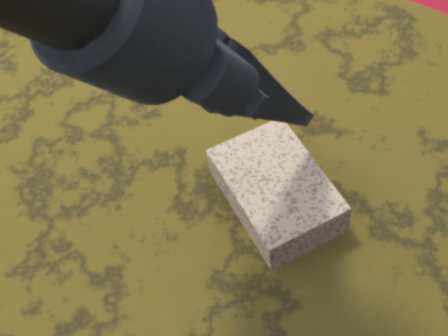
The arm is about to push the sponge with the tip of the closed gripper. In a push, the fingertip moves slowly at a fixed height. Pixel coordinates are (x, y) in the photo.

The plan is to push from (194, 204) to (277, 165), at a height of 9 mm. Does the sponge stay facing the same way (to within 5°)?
No.

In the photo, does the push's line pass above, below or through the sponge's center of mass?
Above it

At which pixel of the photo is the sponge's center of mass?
(276, 189)

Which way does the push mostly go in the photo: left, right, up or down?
right
